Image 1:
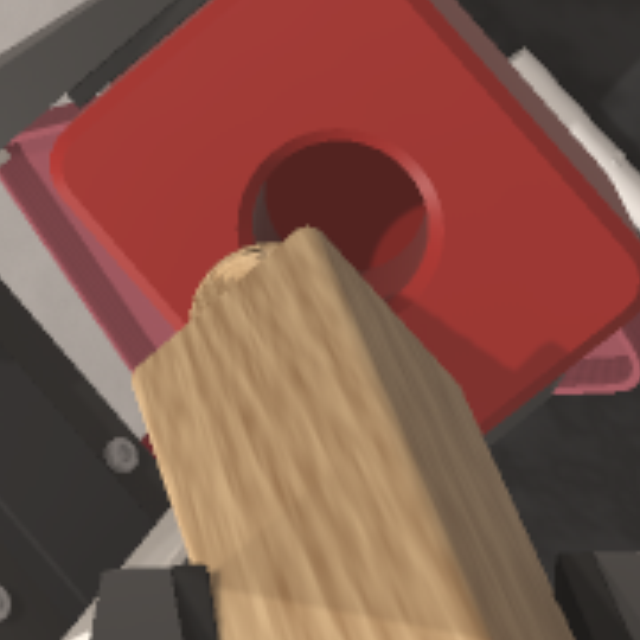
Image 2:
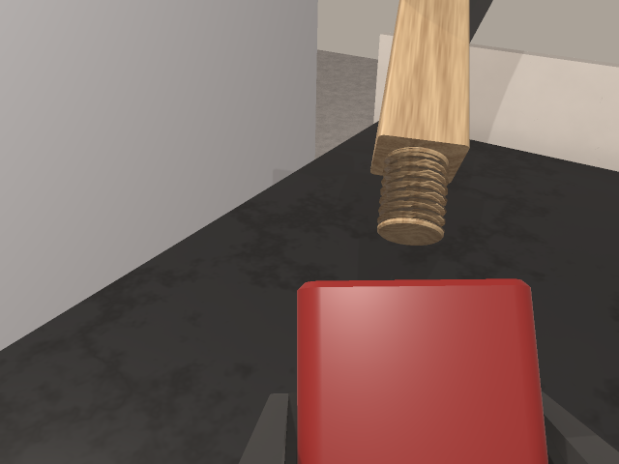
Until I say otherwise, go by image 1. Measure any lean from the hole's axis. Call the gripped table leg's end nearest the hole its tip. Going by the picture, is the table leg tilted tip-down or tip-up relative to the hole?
tip-up
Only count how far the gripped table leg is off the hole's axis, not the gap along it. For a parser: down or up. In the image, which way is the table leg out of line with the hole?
down
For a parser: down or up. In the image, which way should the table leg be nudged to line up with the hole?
up
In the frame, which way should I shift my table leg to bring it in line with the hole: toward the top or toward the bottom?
top
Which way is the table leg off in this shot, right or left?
It's off to the left.
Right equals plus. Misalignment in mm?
-6.0 mm
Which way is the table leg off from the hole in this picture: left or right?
left
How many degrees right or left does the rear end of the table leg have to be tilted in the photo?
10° left.
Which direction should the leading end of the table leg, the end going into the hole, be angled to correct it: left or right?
right
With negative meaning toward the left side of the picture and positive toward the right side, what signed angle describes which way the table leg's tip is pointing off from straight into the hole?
-10°
